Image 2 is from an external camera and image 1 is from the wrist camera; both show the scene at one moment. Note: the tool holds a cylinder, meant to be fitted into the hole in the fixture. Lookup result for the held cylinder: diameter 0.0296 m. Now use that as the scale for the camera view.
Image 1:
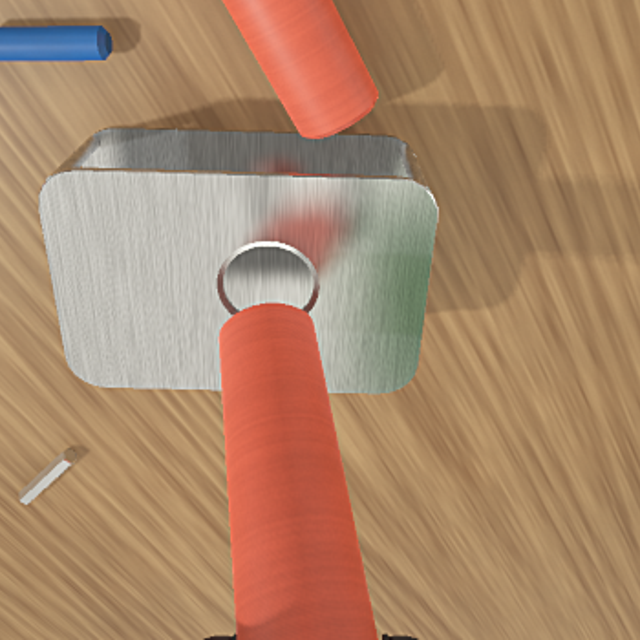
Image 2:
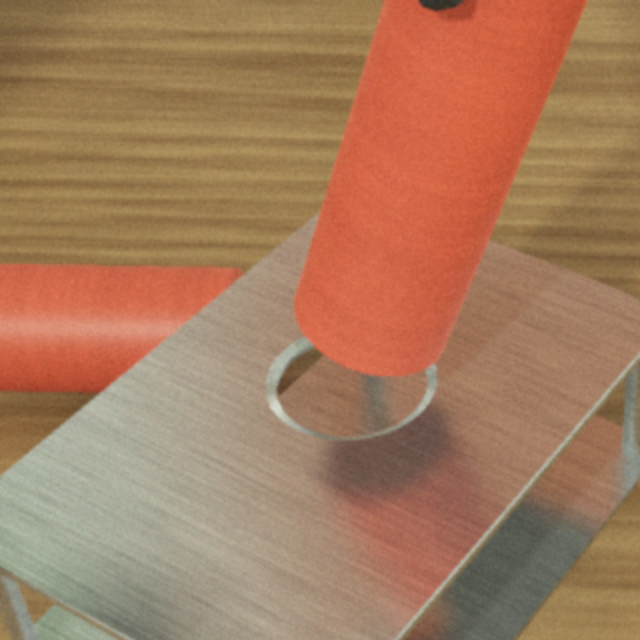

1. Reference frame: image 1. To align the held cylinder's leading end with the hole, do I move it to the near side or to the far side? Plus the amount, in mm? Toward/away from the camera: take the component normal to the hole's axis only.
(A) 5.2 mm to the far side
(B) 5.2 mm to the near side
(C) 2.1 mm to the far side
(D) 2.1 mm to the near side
B
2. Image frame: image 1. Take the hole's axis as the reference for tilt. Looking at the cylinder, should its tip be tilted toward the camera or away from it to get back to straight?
away
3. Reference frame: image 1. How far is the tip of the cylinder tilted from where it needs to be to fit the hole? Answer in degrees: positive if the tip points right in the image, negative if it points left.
-11.4°
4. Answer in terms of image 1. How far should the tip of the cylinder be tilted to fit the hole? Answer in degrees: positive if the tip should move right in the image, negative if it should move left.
+11.4°
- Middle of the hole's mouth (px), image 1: (268, 286)
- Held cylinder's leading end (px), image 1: (266, 328)
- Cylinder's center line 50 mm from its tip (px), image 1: (287, 492)
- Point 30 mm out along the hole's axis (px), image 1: (261, 344)
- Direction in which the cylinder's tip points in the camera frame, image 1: [-0.16, -0.66, 0.73]
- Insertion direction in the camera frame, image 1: [0.00, -0.42, 0.91]
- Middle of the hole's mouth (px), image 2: (351, 380)
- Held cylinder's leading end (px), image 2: (368, 327)
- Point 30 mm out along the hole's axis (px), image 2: (337, 259)
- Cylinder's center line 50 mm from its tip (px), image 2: (444, 112)
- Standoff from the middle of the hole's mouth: 15.7 mm
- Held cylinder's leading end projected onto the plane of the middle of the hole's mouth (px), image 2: (374, 388)
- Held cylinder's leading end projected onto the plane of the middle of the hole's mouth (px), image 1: (269, 300)
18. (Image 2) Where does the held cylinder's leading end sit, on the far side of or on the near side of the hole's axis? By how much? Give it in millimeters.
Near side, 3.1 mm
